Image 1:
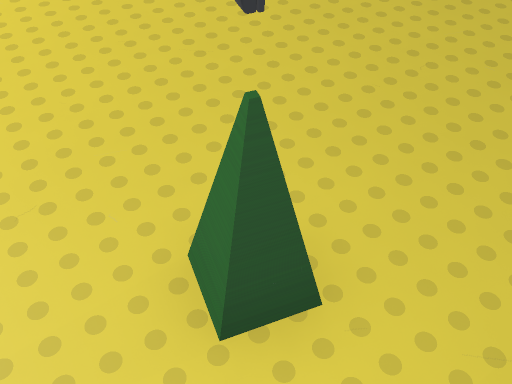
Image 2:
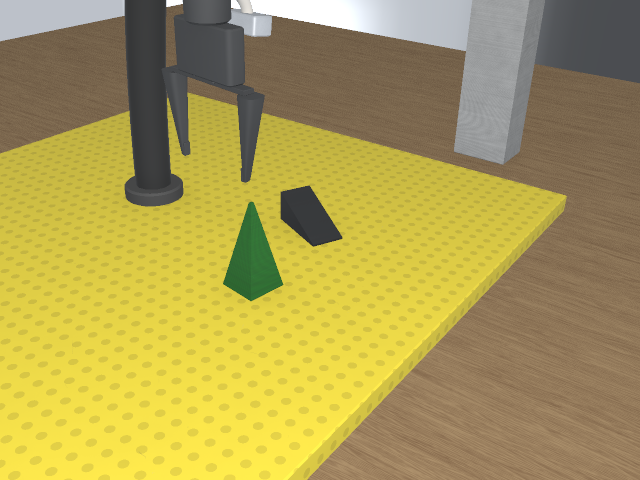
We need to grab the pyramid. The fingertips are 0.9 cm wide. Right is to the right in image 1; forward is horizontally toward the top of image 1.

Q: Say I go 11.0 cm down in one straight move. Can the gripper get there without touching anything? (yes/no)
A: no
